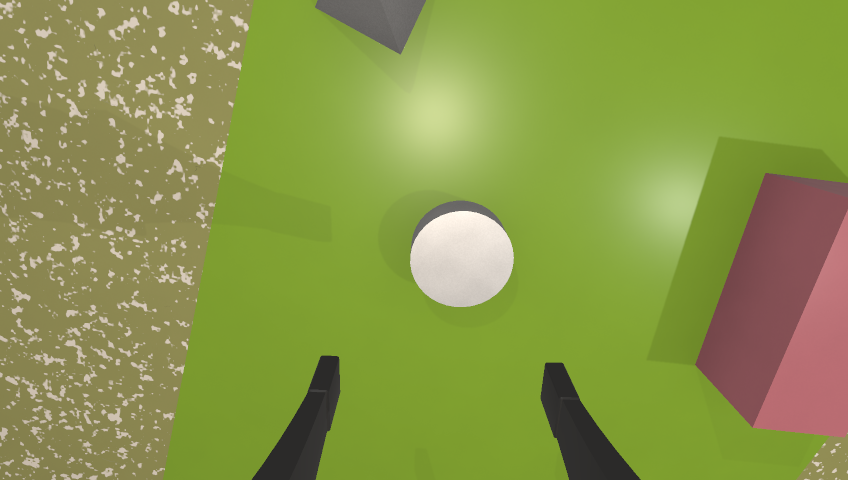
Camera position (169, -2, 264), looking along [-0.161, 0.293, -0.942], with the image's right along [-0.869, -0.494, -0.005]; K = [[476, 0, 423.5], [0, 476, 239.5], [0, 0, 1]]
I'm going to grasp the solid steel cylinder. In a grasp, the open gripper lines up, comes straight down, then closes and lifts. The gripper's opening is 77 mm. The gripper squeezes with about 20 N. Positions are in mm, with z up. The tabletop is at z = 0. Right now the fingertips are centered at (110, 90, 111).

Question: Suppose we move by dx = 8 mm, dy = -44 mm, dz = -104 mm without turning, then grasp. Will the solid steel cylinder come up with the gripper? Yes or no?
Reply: No
